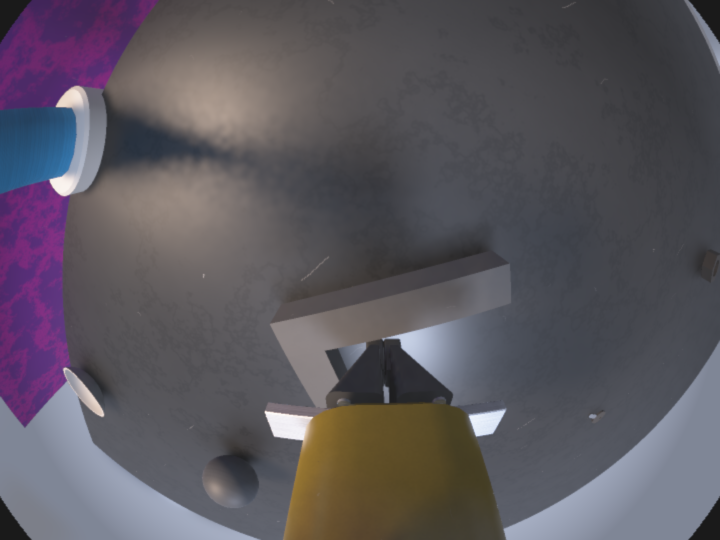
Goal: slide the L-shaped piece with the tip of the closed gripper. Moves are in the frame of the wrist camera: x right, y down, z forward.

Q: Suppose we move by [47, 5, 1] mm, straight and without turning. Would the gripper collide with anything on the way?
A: No
